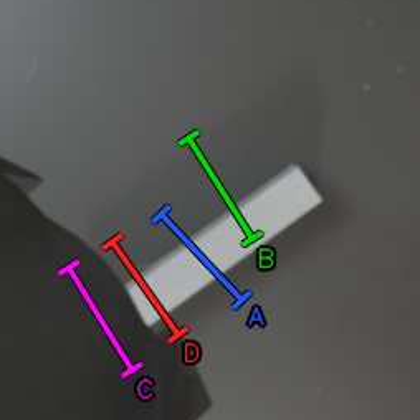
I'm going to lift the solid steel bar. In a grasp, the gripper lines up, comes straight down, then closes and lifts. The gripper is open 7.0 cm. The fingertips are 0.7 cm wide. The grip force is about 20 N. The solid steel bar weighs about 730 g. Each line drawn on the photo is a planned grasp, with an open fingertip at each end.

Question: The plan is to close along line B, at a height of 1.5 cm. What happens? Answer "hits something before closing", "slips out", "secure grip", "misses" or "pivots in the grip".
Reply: hits something before closing
